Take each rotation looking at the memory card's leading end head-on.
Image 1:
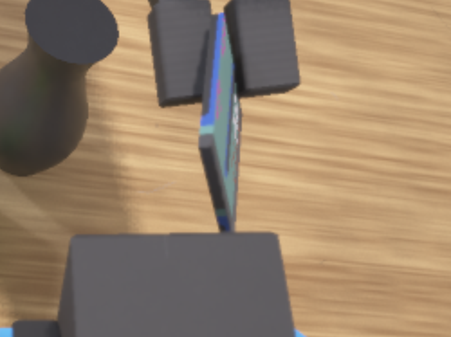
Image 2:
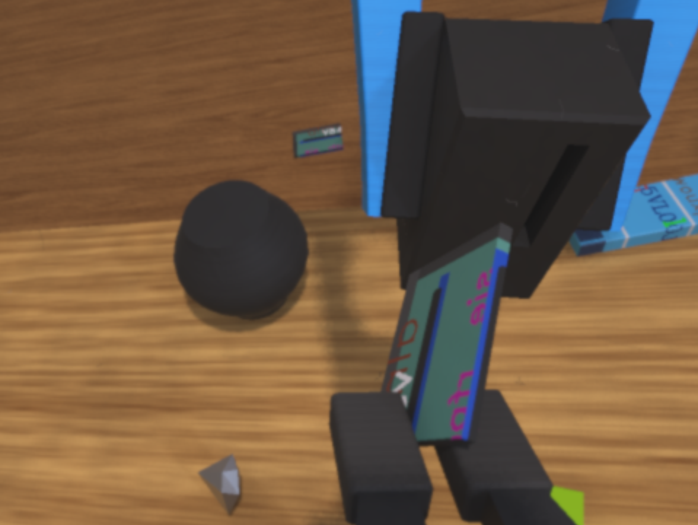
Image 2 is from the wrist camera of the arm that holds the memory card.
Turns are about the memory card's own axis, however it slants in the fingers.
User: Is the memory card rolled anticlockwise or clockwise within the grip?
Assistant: anticlockwise

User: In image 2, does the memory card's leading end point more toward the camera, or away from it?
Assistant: away
